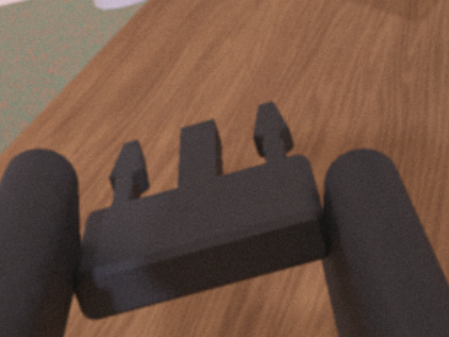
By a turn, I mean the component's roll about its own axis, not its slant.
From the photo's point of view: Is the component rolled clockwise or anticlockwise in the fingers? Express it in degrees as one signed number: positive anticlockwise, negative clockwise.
17
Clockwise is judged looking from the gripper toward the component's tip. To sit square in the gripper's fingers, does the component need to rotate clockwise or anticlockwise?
clockwise
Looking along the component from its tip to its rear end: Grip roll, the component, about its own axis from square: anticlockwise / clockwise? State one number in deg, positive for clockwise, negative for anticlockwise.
17
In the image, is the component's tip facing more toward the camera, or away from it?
away
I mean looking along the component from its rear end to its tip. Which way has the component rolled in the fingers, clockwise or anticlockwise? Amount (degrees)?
17° anticlockwise
